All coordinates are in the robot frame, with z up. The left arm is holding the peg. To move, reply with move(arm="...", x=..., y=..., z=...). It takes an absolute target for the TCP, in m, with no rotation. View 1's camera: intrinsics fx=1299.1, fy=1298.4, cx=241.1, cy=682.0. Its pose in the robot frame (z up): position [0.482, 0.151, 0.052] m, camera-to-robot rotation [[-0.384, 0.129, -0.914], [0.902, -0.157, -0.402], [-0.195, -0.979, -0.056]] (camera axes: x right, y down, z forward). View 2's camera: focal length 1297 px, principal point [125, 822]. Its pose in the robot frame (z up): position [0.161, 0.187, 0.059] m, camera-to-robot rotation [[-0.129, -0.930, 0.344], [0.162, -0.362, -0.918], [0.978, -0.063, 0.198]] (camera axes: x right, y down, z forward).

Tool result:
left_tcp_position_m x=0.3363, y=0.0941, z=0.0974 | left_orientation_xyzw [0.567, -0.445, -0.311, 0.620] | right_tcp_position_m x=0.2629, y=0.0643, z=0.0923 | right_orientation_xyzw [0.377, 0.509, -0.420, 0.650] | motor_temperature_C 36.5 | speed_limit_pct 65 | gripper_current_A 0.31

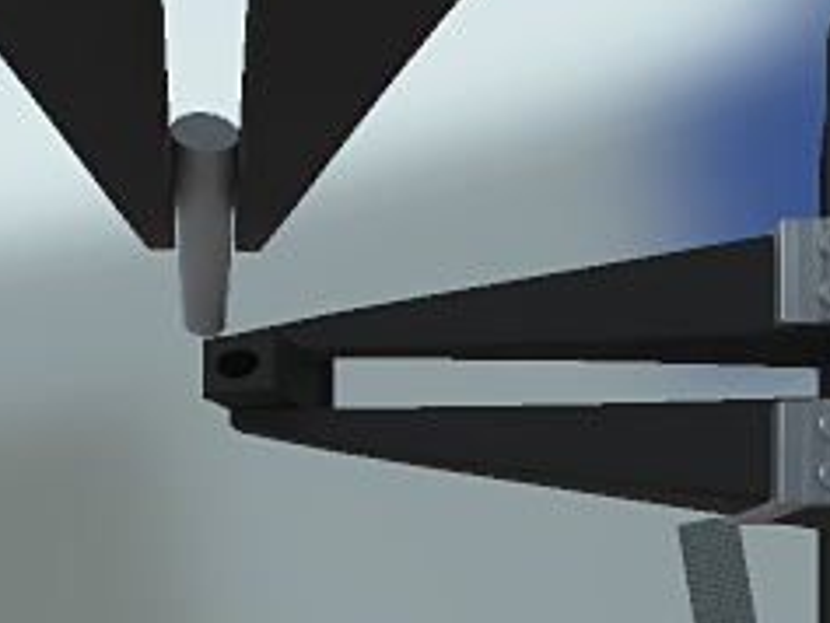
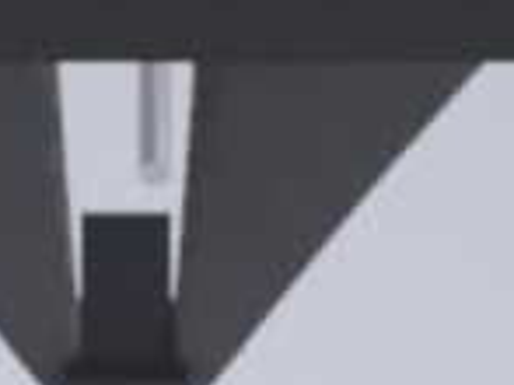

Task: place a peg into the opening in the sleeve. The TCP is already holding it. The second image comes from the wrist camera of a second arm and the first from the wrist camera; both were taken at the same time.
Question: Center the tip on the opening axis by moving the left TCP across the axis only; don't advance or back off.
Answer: move(arm="left", x=0.3368, y=0.0936, z=0.0939)
